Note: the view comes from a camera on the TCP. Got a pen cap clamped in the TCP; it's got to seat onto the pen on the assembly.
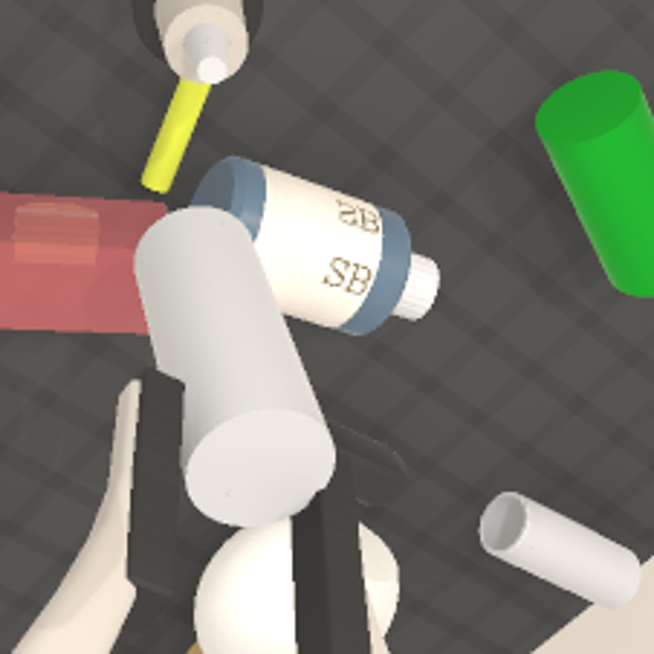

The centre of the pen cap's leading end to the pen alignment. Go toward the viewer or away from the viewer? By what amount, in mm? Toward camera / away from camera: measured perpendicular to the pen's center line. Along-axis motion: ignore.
28 mm toward

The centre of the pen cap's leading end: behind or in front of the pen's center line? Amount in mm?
28 mm behind

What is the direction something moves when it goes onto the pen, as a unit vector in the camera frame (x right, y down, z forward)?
[-0.10, -0.49, 0.87]

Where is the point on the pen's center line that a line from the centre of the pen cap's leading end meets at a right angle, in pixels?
(217, 92)

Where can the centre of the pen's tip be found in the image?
(212, 70)

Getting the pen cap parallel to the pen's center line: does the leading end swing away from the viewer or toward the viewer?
Away

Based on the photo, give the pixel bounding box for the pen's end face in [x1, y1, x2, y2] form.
[197, 56, 226, 84]

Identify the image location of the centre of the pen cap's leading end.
(194, 258)

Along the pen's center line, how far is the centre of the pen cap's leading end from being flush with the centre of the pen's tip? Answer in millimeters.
8 mm

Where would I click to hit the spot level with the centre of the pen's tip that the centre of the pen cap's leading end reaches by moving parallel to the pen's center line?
(190, 231)

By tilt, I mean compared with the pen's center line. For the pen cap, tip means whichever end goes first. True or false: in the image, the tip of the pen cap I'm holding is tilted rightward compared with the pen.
False

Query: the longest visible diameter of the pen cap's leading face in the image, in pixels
121

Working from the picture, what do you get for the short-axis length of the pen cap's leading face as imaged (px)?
100

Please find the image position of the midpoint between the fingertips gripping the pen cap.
(237, 430)
